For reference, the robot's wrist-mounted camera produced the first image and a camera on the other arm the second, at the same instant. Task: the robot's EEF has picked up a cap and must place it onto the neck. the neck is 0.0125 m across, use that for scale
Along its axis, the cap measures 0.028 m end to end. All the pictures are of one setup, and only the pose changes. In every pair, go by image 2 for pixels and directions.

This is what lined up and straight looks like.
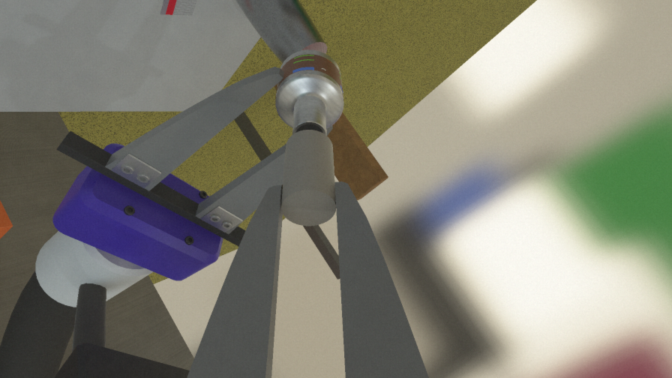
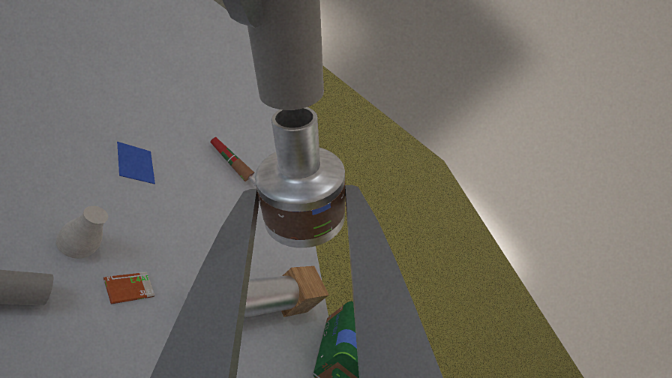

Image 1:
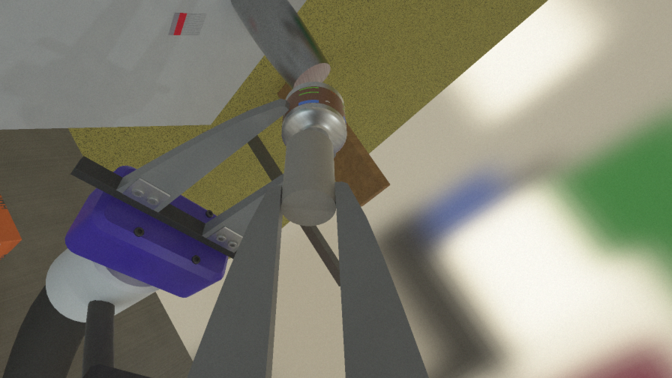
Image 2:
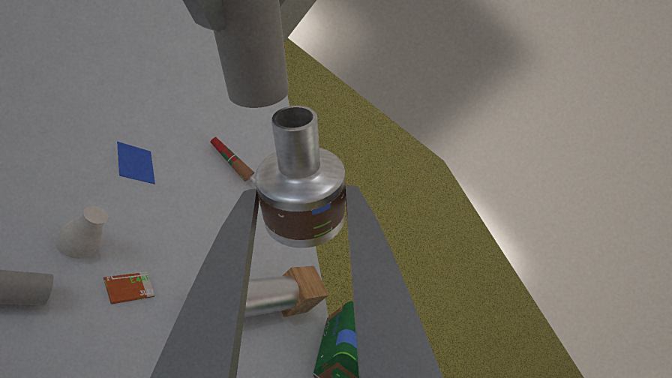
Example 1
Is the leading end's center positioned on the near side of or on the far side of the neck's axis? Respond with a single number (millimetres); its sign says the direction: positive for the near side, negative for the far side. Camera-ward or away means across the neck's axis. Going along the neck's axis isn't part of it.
-8.3
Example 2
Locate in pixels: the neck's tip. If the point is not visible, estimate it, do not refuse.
[294, 117]
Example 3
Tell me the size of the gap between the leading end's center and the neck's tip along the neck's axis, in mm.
3.8
